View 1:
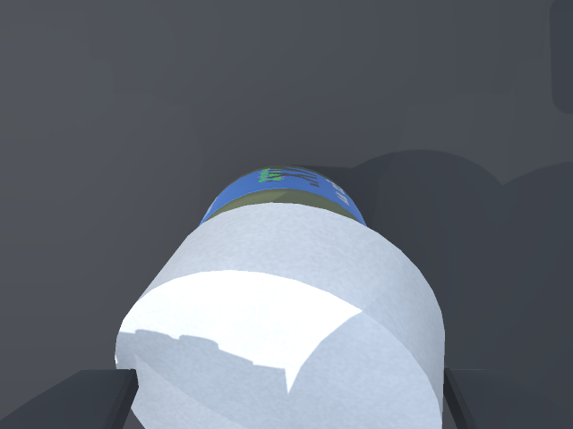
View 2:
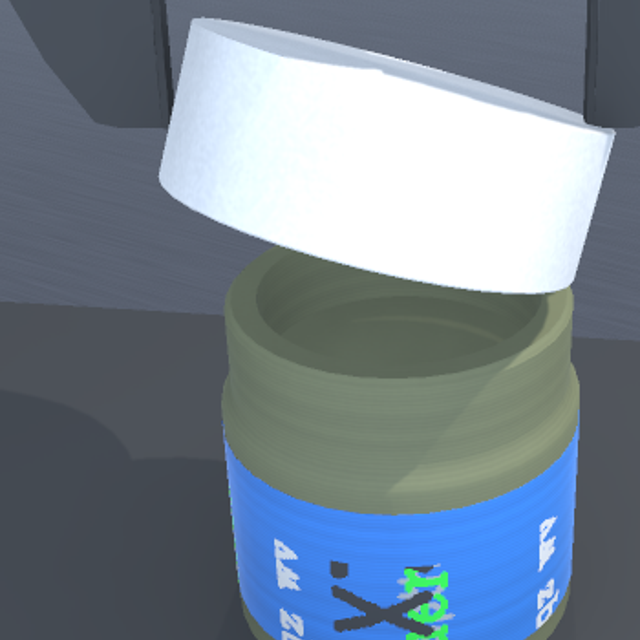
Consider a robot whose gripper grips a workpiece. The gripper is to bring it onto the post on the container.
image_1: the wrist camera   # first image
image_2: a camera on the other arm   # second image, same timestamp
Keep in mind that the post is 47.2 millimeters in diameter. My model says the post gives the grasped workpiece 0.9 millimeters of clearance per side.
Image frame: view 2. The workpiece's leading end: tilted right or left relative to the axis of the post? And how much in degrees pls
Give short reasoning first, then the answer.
Leading end at (370, 225)
10 mm back along its center line: (389, 150)
If it were straight, that would be at (368, 153)
The difference has a component of 21.3 px right
At about 8.01 px/mm, that's 21.3 / 8.01 = 2.7 mm
Its back end leans asin(2.7 / 10) = 16° that way, so its leading end points left
Answer: Left, 16°

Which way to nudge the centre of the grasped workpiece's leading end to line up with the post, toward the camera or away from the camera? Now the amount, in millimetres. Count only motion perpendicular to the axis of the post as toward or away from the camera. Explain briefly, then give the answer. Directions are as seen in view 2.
View 2: leading end at (370, 225), post at (400, 289)
View 1: leading end at (298, 326), post at (280, 321)
Let g be the gap along the axis, d the offset away from view 2's camera, and s the offset to the right in view 2
s ≈ -3.6 mm
In view 2 it looks 8.2 mm out along the axis: 0.88 g + 0.48 d + 0.01 s = 8.2
In view 1 it looks 0.7 mm out along the axis: 0.44 g + 0.9 d + 0.07 s = 0.7
Solving: g = 12.0 mm, d = -4.8 mm
Answer: Away, 4.8 mm

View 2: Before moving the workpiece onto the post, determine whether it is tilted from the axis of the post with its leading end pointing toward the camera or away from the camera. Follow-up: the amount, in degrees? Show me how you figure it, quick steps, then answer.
If it were straight, the workpiece would be seen about 64° from end-on
It's seen about 80° from end-on
Its back end leans 80 - 64 = 16° away from the camera, so its leading end points toward the camera
Answer: Toward, 16°

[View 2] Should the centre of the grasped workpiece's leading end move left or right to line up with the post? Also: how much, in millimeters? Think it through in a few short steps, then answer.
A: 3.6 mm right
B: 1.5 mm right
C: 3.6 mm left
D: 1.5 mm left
Leading end at (370, 225), post at (400, 289)
Gap along the axis ≈ 12.1 mm
Pushed straight on, it lands at (373, 307)
Its miss has a component of 27.3 px left
Scale that way ≈ 7.49 px/mm
Offset = 27.3 / 7.49 = 3.6 mm
Answer: A
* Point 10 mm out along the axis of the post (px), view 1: (280, 344)
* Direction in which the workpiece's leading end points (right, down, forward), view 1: [0.26, -0.50, 0.83]
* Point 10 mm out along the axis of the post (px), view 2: (398, 223)
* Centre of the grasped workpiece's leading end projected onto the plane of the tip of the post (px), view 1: (297, 300)
